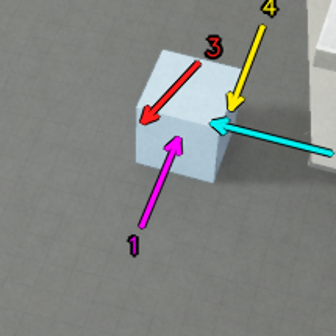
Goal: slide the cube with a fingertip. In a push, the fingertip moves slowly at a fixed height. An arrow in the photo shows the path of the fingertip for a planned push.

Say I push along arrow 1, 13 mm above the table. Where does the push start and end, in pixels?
From (141, 226) to (177, 139)

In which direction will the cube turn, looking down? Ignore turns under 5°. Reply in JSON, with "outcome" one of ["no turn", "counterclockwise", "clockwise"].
{"outcome": "no turn"}
